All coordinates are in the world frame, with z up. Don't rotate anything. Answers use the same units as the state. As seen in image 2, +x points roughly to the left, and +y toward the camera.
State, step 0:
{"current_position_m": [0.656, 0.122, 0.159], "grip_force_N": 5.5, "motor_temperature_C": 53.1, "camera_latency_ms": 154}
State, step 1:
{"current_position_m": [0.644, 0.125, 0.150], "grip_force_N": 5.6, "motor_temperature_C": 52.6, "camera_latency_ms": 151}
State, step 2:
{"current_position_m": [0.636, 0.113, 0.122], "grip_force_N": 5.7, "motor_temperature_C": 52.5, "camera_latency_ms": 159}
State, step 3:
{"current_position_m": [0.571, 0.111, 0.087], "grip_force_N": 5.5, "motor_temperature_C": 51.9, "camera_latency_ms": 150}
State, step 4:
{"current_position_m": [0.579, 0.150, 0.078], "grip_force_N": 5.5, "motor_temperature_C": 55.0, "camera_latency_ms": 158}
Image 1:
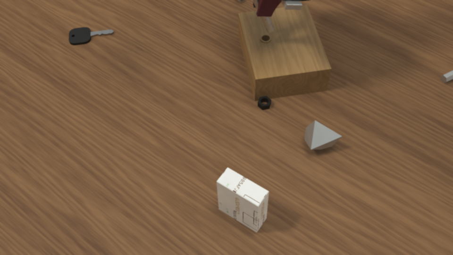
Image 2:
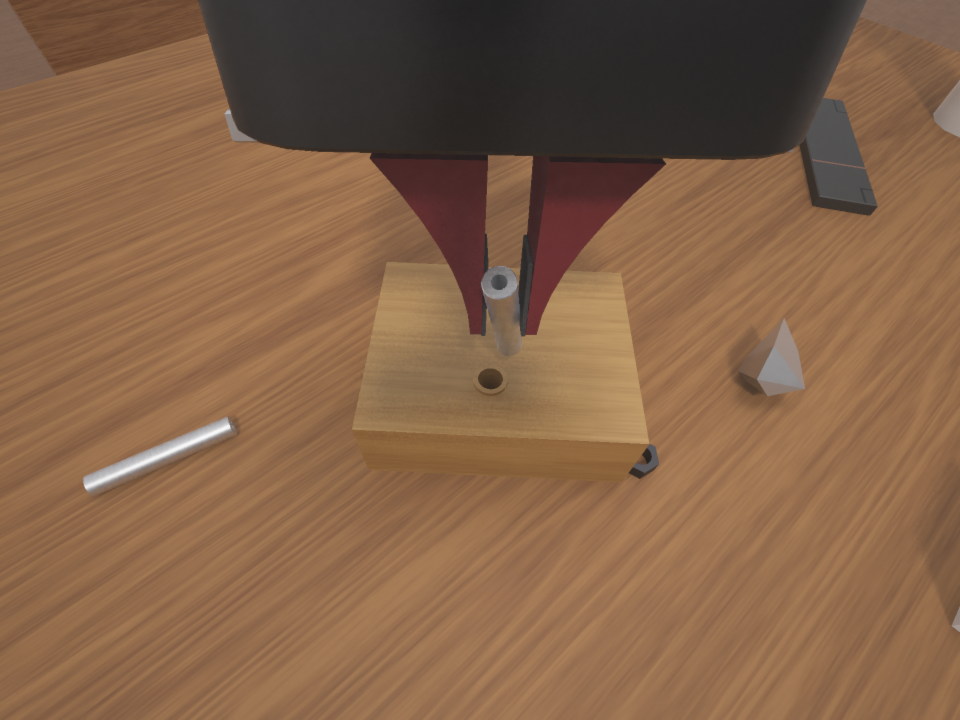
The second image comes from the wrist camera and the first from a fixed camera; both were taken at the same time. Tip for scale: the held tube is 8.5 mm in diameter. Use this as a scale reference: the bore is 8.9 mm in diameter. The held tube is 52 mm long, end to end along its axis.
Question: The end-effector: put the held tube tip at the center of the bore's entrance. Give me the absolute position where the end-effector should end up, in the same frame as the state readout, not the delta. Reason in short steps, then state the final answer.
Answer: Now at [0.579, 0.150, 0.078]
Move by [0.006, 0.003, -0.017]
x: 0.579 + 0.006 = 0.585
y: 0.150 + 0.003 = 0.153
z: 0.078 - 0.017 = 0.061
So: [0.585, 0.153, 0.061]

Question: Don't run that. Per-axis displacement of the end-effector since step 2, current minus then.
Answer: [-0.057, 0.037, -0.044]

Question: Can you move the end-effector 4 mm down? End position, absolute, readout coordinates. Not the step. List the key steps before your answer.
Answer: Now at [0.579, 0.150, 0.078]
Move by [0.000, 0.000, -0.004]
x: 0.579 + 0.000 = 0.579
y: 0.150 + 0.000 = 0.150
z: 0.078 - 0.004 = 0.074
So: [0.579, 0.150, 0.074]
